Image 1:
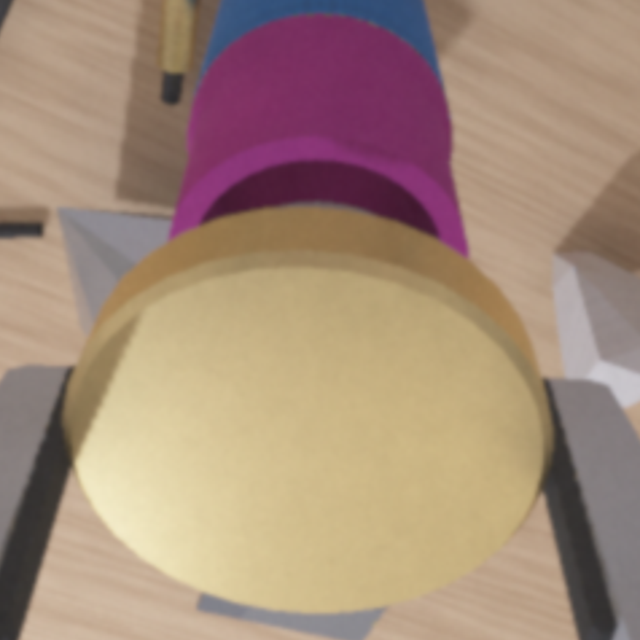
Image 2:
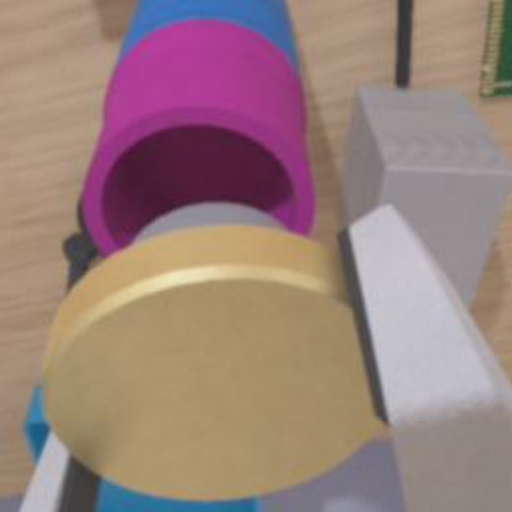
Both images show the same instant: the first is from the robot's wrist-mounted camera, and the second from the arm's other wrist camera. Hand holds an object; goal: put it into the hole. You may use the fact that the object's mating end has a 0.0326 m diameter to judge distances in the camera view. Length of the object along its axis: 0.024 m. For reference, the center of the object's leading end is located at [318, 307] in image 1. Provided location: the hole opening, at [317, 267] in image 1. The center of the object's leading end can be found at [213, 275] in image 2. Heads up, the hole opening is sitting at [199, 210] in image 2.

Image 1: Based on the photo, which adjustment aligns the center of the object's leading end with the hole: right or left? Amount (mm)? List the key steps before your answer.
Leading end at [318, 307], hole at [317, 267]
Gap along the axis ≈ 12.7 mm
Pushed straight in, it lands at [319, 241]
Its miss has a component of 1.4 px right
Scale that way ≈ 7.71 px/mm
Offset = 1.4 / 7.71 = 0.2 mm
=> Left, 0.2 mm

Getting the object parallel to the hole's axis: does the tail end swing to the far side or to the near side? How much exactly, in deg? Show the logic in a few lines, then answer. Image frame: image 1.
If it were straight, the object would be seen about 41° from end-on
It's seen about 37° from end-on
Its tail end leans 41 - 37 = 4° to the near side, so its leading end points to the far side
=> Far side, 4 degrees

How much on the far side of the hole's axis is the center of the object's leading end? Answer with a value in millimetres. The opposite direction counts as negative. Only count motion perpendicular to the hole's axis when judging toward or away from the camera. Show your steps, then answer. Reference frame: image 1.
Image 1: leading end at [318, 307], hole at [317, 267]
Image 2: leading end at [213, 275], hole at [199, 210]
Let g be the gap along the axis, d the offset away from image 1's camera, and s the offset to the right in image 1
s ≈ 0.2 mm
In image 1 it looks 4.6 mm out along the axis: 0.62 g + 0.78 d = 4.6
In image 2 it looks 9.9 mm out along the axis: 0.59 g - 0.56 d + 0.59 s = 9.9
Solving: g = 12.6 mm, d = -4.2 mm
=> -4.2

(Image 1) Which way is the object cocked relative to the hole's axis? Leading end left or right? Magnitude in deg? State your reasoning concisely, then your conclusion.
Leading end at [318, 307]
20 mm back along its center line: [307, 432]
If it were straight, that would be at [315, 443]
The difference has a component of 7.9 px left
At about 10.31 px/mm, that's 7.9 / 10.31 = 0.8 mm
Its tail end leans asin(0.8 / 20) = 2° that way, so its leading end points right
=> Right, 2 degrees
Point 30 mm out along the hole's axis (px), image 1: [313, 449]
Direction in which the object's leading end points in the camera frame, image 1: [0.04, -0.48, 0.87]
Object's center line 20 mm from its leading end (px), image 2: [221, 380]
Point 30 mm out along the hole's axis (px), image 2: [189, 344]
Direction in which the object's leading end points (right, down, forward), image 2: [-0.07, -0.57, 0.82]
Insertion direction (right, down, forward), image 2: [0.00, -0.55, 0.84]
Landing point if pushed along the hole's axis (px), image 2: [215, 225]

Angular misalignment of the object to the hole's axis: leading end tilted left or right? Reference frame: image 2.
Left
